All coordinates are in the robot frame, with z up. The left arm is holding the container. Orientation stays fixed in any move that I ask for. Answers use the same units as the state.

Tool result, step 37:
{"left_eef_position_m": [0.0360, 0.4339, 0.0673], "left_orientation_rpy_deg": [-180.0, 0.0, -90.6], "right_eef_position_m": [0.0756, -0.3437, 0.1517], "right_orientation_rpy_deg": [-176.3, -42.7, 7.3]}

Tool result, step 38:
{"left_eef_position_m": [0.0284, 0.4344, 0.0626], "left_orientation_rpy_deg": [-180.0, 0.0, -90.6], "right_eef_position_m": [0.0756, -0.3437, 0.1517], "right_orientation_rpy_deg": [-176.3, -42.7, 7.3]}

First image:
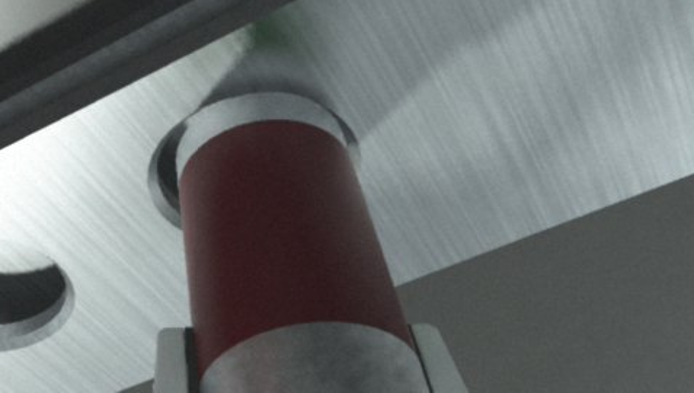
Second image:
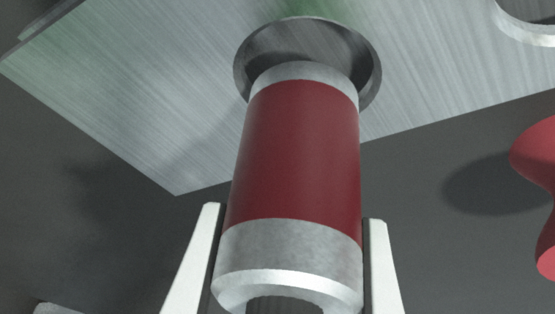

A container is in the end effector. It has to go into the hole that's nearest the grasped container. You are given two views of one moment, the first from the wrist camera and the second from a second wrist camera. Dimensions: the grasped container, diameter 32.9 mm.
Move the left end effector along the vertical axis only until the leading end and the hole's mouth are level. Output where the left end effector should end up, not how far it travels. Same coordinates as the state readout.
[0.0284, 0.4344, 0.0624]
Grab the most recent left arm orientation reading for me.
[-180.0, 0.0, -90.6]
